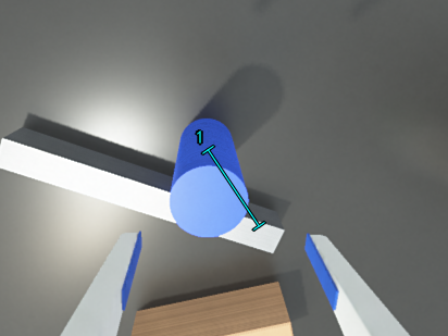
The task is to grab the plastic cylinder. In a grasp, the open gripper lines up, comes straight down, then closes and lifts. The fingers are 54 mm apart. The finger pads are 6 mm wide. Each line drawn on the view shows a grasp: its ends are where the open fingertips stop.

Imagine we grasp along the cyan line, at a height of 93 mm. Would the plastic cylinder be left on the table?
Yes.
